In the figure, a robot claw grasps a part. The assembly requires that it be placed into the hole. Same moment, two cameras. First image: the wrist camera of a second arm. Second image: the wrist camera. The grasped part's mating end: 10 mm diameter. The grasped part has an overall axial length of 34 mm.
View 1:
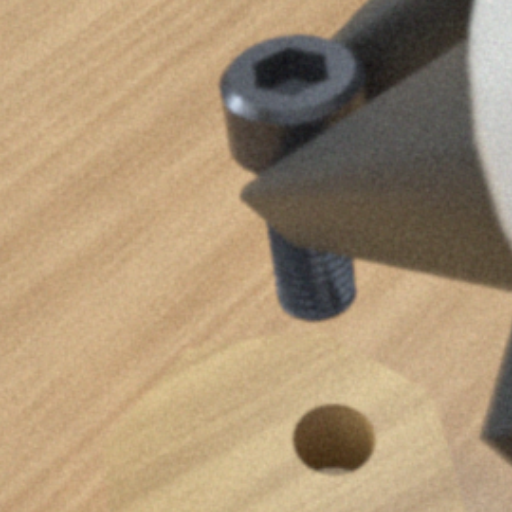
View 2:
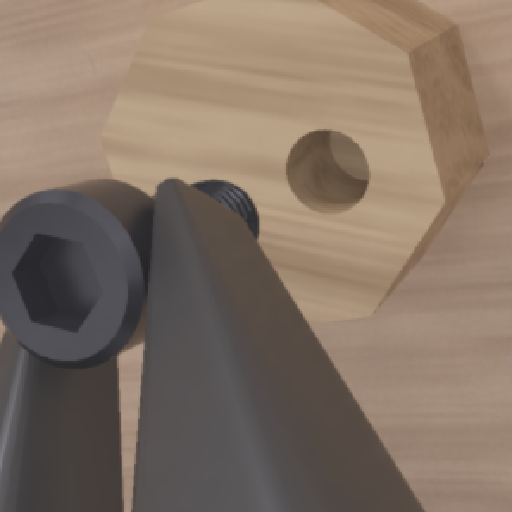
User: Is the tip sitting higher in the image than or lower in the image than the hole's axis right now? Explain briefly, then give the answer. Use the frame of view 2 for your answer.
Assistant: Tip at (219, 223), hole at (327, 172)
Gap along the axis ≈ 31.1 mm
Pushed straight in, it lands at (318, 155)
Its miss has a component of 15.4 px up in the image
Scale that way ≈ 7.33 px/mm
Offset = 15.4 / 7.33 = 2.1 mm
So: Higher
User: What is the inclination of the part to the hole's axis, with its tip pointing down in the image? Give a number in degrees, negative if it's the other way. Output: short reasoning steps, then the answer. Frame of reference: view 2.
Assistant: Tip at (219, 223)
30 mm back along its center line: (78, 275)
If it were straight, that would be at (75, 321)
The difference has a component of 45.8 px up in the image
At about 10.57 px/mm, that's 45.8 / 10.57 = 4.3 mm
Its rear end leans asin(4.3 / 30) = 8° that way, so its tip points down in the image
So: 8
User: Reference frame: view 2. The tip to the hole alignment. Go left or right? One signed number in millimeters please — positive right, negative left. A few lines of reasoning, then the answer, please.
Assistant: Tip at (219, 223), hole at (327, 172)
Gap along the axis ≈ 31.1 mm
Pushed straight in, it lands at (318, 155)
Its miss has a component of 9.6 px left
Scale that way ≈ 7.28 px/mm
Offset = 9.6 / 7.28 = 1.3 mm
So: 1.3
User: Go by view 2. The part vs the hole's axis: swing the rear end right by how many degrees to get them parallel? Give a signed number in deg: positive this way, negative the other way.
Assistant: 0
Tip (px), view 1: (316, 295)
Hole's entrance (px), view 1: (334, 439)
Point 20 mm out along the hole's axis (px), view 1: (335, 354)
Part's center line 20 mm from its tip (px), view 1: (302, 169)
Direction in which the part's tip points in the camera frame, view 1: [0.11, 0.75, 0.66]
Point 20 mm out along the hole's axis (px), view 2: (268, 214)
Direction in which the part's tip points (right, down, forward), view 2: [0.47, -0.21, 0.86]
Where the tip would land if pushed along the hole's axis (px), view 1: (317, 433)
